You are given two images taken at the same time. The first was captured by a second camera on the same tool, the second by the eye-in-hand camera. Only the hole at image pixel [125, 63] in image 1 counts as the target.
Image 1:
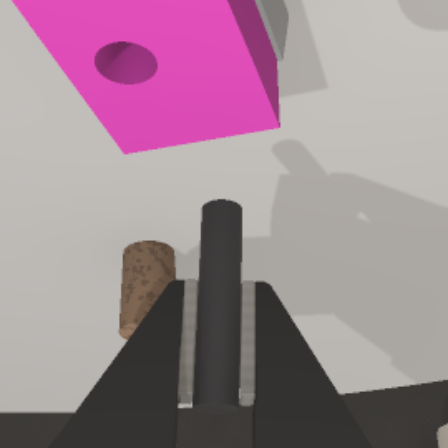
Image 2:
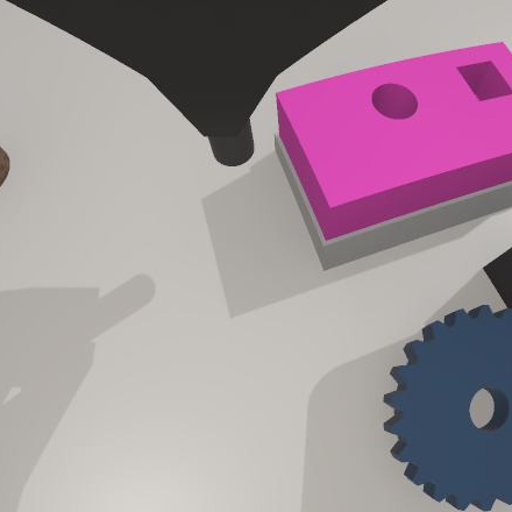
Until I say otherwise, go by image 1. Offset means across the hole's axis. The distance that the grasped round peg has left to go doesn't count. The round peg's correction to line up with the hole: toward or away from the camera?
Toward
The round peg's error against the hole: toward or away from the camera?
Away
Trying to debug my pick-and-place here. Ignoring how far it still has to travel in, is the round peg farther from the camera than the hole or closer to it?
Farther
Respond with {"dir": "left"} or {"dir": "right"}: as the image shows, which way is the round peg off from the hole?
{"dir": "right"}
